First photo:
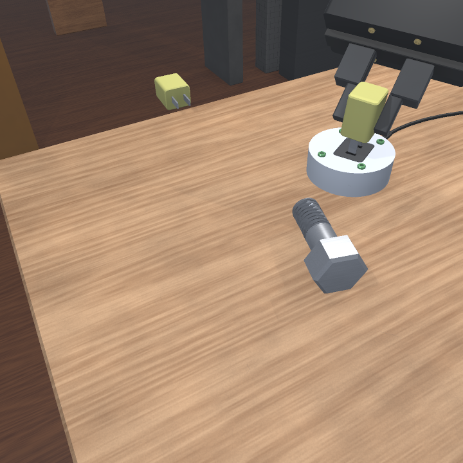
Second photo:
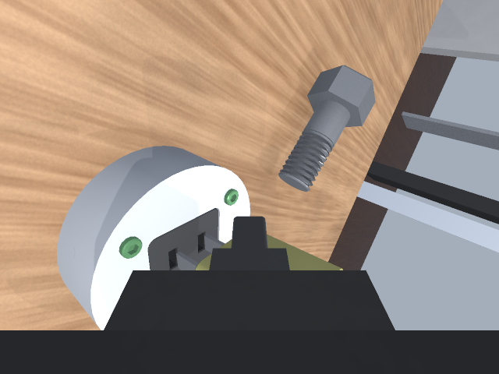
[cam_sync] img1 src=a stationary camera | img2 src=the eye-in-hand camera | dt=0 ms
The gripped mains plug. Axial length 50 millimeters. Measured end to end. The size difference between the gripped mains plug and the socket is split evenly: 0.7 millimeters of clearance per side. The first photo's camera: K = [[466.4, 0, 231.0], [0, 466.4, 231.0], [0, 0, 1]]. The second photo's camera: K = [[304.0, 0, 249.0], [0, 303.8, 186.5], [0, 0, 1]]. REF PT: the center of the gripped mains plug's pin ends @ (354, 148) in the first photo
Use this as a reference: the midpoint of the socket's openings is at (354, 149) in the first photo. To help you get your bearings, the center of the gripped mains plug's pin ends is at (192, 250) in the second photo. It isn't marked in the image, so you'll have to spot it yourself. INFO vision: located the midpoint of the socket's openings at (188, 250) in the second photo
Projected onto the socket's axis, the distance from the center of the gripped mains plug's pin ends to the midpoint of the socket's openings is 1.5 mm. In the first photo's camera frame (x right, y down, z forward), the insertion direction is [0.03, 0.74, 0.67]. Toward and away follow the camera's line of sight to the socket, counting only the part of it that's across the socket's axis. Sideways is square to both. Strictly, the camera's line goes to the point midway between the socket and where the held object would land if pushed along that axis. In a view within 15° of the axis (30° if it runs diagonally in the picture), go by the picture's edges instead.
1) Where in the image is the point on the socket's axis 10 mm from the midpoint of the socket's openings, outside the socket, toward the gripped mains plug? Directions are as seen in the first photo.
(355, 138)
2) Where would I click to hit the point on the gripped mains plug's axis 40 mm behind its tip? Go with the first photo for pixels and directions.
(366, 104)
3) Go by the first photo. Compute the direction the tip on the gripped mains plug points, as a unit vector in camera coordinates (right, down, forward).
[-0.02, 0.69, 0.72]
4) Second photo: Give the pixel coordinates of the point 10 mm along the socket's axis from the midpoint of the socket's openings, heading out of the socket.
(207, 264)
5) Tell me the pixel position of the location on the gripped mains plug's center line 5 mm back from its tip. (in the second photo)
(202, 255)
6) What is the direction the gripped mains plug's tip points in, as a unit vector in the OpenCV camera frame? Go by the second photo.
[-0.78, -0.28, 0.56]
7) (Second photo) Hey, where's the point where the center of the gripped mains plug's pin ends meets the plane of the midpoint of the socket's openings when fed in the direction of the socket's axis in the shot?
(189, 248)
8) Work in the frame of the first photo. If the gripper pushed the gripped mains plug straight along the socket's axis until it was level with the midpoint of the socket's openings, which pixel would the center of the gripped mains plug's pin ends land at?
(354, 150)
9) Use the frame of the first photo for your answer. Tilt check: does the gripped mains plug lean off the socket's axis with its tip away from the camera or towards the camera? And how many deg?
Away, 3 degrees
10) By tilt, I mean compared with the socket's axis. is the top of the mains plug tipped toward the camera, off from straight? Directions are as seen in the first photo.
yes
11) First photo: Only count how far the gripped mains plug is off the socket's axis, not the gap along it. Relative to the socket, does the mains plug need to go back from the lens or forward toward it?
Back from the lens, 1 mm.
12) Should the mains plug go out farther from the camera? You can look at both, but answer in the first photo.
Yes
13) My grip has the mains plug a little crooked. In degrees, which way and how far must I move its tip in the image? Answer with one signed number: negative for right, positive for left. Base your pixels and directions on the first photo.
-3°
